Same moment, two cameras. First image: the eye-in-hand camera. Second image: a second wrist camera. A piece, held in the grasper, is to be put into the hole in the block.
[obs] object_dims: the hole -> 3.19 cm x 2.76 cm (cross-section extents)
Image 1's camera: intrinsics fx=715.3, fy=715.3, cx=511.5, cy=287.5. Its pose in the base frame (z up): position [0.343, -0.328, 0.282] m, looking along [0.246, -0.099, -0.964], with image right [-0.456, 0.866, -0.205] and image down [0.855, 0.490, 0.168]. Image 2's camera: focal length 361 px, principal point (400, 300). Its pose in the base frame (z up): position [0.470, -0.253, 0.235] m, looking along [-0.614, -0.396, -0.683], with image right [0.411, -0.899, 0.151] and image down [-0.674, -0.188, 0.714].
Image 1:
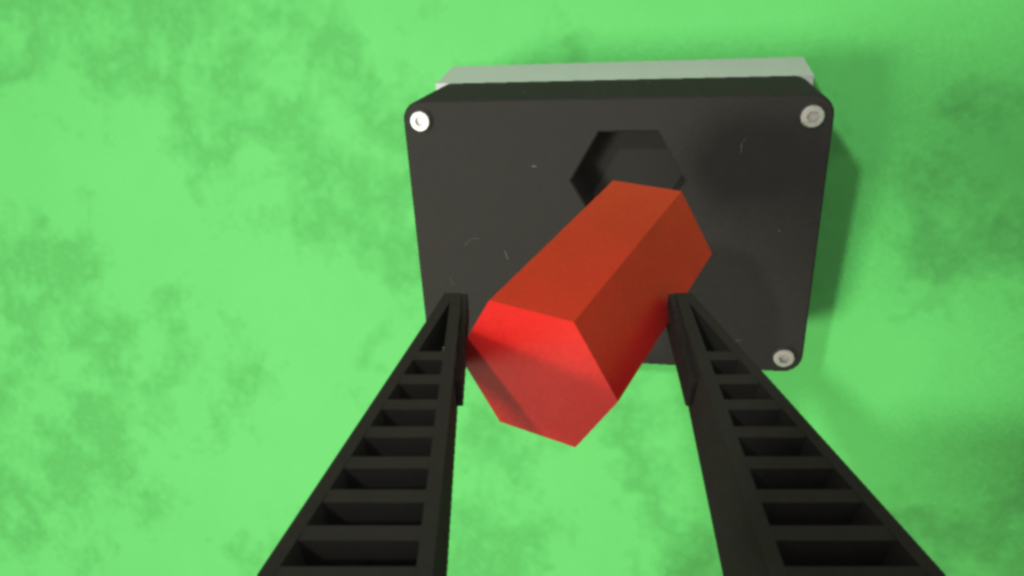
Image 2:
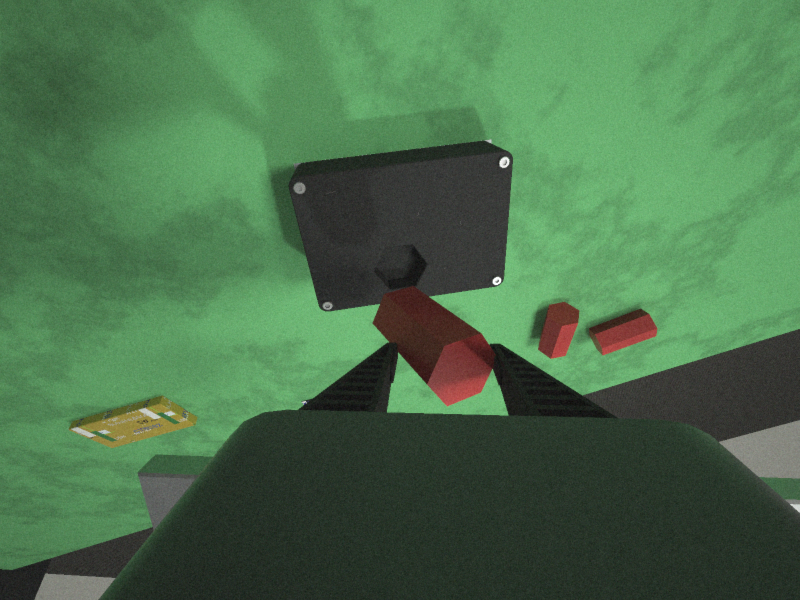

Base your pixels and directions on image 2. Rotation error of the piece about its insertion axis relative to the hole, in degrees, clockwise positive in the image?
+2
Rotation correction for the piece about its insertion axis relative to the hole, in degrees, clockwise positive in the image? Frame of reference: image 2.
-2
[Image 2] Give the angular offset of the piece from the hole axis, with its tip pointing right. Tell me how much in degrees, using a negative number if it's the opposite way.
-19
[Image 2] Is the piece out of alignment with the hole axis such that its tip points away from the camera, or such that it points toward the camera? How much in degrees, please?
Away, 5 deg
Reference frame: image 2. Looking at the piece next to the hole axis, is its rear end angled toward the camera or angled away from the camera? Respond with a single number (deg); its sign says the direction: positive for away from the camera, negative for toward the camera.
-5
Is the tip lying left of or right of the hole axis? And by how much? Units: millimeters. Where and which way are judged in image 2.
Left, 6.1 mm
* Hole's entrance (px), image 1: (627, 181)
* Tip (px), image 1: (644, 240)
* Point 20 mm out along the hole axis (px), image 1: (623, 202)
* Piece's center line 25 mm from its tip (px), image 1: (598, 295)
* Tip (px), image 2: (401, 314)
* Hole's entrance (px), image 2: (400, 268)
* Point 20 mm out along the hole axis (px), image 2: (405, 284)
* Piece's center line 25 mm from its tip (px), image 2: (426, 337)
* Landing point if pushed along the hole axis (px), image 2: (390, 269)
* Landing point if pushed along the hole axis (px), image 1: (649, 181)
